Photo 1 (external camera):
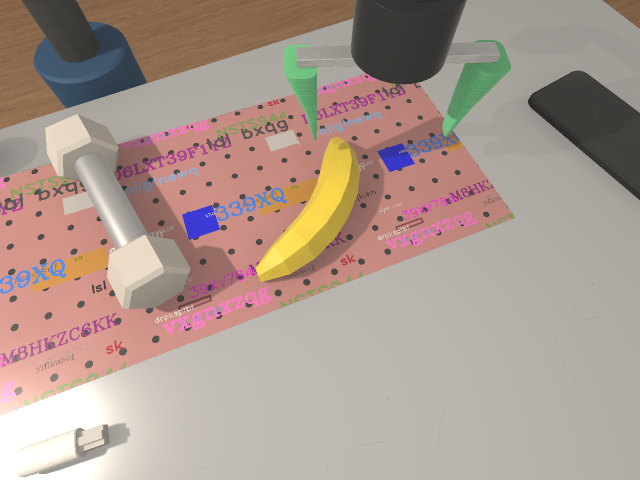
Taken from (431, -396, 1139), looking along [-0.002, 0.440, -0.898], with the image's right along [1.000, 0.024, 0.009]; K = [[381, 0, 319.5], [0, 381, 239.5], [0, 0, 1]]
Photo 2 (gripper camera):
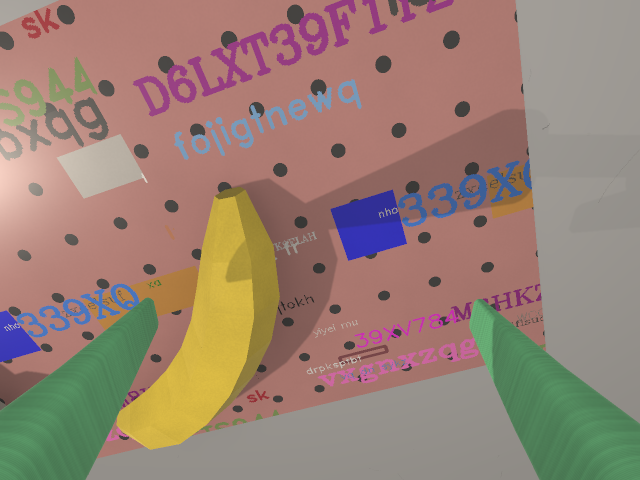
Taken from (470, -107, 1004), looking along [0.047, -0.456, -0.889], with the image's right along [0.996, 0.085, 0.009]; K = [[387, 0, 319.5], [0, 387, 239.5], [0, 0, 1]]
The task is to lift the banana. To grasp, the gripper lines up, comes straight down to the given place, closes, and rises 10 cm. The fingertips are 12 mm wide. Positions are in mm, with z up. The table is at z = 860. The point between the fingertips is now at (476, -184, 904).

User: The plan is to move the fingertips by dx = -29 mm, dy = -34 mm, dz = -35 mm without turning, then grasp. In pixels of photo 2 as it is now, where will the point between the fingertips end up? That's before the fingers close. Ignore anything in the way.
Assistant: (243, 320)

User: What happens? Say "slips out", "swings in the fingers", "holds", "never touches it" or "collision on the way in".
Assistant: holds

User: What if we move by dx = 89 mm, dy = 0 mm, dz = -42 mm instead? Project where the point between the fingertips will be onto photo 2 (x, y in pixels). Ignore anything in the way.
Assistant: (521, 263)

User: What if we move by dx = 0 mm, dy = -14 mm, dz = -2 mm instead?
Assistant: (311, 339)
